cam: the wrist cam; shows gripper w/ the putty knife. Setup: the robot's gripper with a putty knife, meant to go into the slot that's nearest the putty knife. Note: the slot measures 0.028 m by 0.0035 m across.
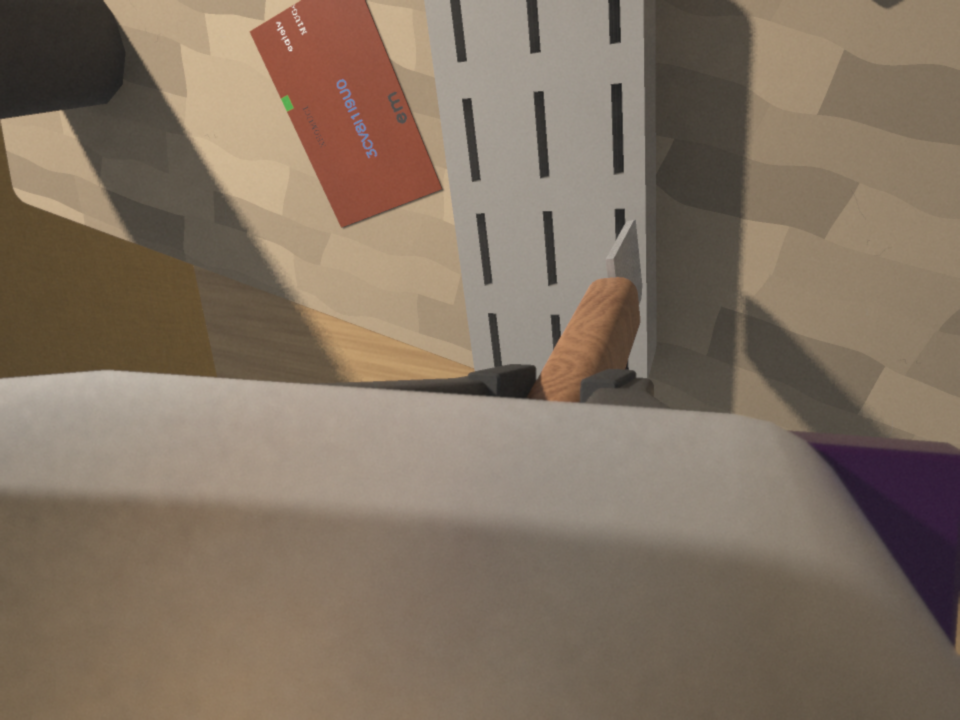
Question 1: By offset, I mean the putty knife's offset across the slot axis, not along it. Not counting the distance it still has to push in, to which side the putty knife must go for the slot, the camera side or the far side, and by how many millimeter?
To the far side, 2.4 mm.

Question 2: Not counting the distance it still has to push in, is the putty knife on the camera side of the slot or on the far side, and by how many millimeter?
On the camera side, 2.4 mm.

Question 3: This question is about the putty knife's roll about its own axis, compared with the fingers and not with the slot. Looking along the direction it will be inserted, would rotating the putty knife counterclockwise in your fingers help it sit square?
No

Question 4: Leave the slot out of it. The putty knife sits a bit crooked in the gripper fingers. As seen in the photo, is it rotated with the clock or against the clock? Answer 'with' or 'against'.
against

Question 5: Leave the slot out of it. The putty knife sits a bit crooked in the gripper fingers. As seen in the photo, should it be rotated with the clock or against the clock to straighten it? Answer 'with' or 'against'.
with

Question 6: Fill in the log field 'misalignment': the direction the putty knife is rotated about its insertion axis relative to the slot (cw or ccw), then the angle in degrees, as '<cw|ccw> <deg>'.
ccw 5

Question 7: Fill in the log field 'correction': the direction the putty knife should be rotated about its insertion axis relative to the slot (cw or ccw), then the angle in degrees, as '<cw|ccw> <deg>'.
cw 5

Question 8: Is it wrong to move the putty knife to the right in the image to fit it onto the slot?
Yes
